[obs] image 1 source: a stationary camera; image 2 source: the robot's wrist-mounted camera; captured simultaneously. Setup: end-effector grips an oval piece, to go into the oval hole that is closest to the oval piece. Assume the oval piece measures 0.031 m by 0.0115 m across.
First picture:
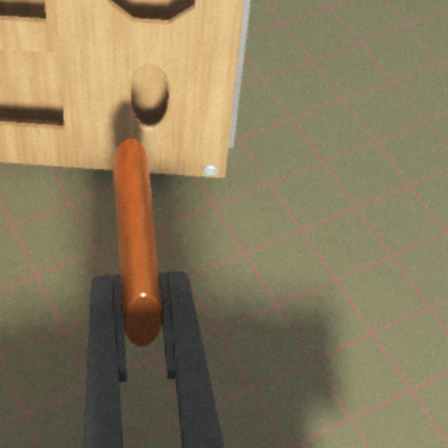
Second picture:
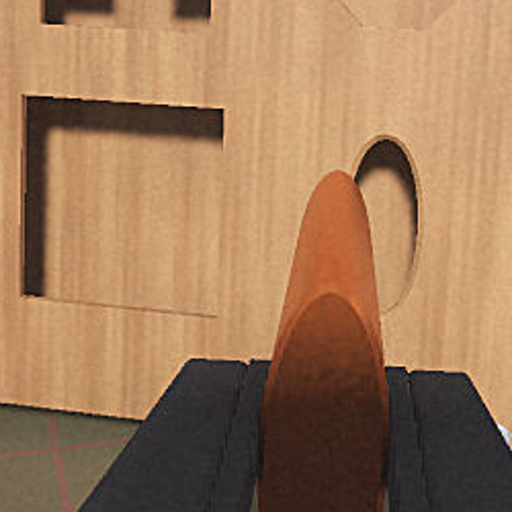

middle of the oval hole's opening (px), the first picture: (149, 98)
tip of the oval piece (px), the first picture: (130, 167)
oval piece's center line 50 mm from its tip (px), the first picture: (141, 300)
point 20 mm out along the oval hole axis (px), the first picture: (144, 144)
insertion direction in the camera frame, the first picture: [0.08, -0.78, 0.62]
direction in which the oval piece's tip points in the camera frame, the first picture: [-0.07, -0.79, 0.61]
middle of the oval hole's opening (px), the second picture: (380, 229)
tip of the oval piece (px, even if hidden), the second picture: (333, 271)
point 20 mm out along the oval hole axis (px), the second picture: (366, 257)
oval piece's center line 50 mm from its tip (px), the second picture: (325, 420)
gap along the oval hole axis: 29.8 mm
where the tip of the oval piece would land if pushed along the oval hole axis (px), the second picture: (360, 228)
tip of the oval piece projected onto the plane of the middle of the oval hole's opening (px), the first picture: (138, 98)

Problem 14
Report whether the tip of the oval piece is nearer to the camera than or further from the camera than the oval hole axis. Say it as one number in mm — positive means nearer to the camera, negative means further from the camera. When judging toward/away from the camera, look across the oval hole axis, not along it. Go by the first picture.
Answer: -0.3

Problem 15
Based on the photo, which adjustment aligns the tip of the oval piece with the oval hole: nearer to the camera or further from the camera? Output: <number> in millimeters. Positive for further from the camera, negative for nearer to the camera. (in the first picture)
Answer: -0.3
